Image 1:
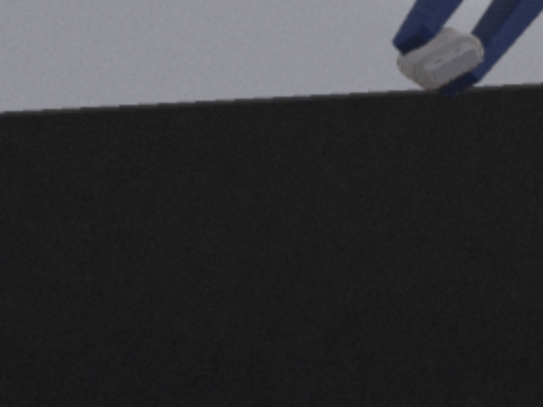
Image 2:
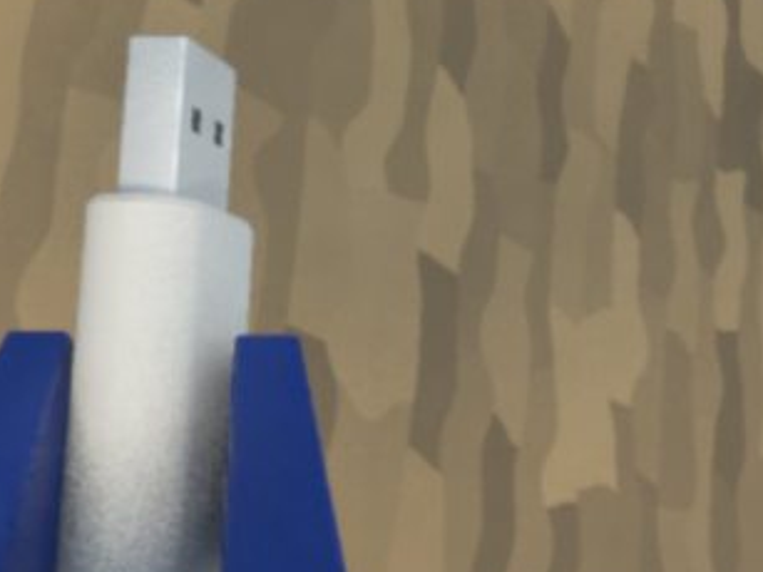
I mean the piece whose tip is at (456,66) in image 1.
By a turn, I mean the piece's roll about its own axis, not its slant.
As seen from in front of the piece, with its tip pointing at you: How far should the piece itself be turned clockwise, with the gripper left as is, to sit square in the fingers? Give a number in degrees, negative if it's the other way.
-16

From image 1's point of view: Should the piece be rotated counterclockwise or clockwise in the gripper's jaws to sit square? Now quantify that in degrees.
16° counterclockwise

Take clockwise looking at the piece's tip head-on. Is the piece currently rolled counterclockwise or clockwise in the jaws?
Clockwise

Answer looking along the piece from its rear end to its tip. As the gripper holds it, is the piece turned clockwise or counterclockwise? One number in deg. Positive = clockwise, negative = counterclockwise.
-16
